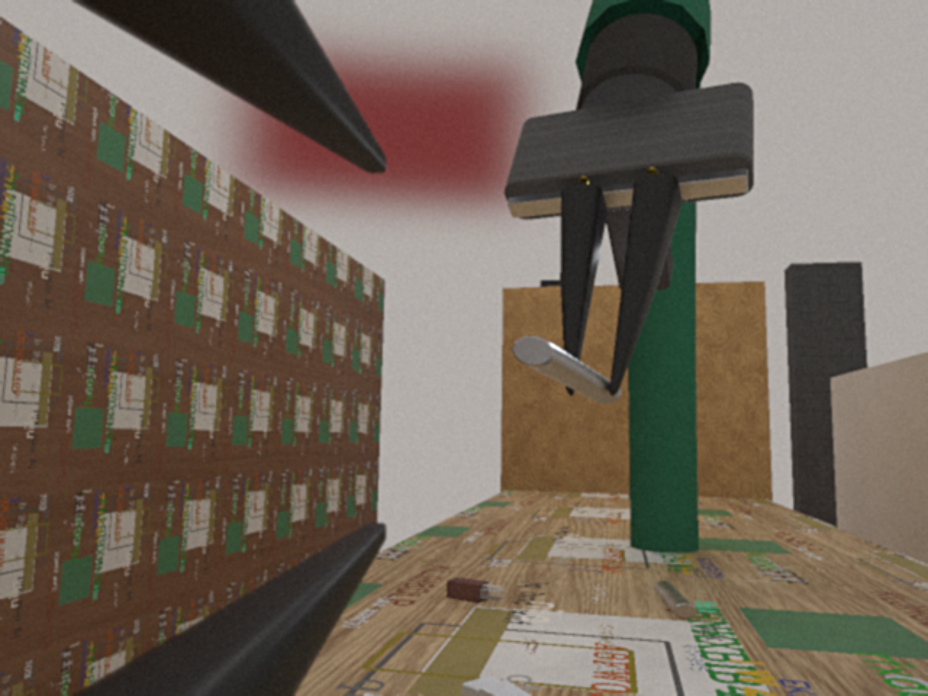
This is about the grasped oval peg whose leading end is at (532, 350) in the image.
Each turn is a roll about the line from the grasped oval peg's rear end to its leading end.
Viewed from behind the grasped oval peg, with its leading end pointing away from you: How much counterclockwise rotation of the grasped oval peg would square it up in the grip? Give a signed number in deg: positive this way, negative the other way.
-15
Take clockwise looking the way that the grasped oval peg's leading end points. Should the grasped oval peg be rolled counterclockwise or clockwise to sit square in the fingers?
clockwise
